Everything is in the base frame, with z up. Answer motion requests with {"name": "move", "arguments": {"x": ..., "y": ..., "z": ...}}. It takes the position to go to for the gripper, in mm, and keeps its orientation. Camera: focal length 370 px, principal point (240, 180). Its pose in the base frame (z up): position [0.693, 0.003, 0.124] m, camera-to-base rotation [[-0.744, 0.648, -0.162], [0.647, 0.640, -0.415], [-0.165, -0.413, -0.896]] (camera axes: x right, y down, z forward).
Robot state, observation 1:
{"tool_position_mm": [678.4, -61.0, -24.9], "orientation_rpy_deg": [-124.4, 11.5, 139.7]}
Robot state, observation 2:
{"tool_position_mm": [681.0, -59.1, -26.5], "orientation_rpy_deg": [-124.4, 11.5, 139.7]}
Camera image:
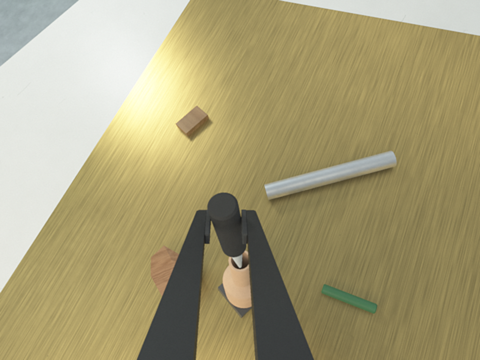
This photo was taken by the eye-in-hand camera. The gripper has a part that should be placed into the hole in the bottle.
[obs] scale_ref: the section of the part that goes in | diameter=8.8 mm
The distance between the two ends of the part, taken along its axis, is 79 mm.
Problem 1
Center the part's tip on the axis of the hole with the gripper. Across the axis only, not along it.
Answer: {"name": "move", "arguments": {"x": 678.0, "y": -62.7, "z": -27.0}}

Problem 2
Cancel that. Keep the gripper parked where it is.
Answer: {"name": "move", "arguments": {"x": 681.0, "y": -59.1, "z": -26.5}}

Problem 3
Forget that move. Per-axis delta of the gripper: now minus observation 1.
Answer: [2.6, 1.9, -1.6]

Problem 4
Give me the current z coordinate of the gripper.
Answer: -26.5
